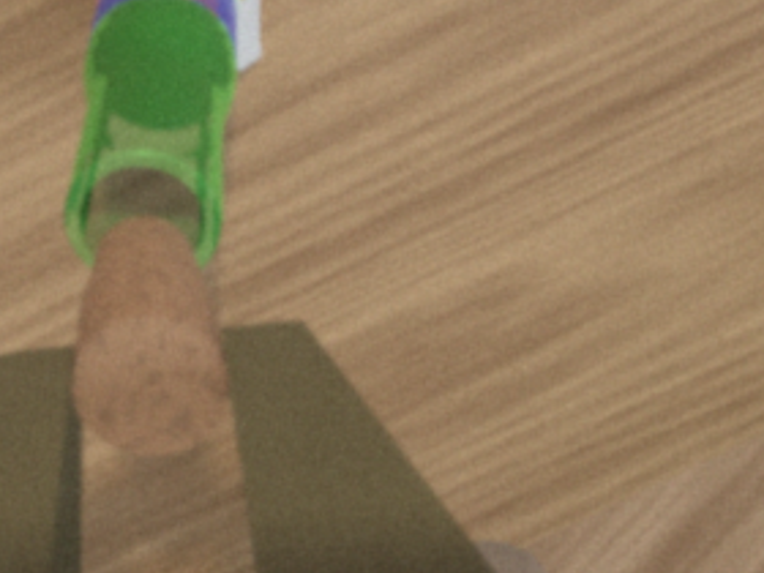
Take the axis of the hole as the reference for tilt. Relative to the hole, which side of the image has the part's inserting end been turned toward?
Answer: Left

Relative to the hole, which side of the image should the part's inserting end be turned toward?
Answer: Right

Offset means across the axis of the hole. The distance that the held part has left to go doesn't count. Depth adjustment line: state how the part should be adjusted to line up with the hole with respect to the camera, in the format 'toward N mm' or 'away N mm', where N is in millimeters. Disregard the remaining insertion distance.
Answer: toward 3.5 mm

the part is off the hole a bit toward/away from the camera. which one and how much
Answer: away, 3.5 mm

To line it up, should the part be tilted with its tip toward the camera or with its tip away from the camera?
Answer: Tilt it 5° with its tip toward the camera.

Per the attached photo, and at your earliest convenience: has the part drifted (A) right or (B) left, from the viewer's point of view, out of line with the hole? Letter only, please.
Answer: A

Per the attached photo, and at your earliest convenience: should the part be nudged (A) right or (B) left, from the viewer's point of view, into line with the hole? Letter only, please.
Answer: B
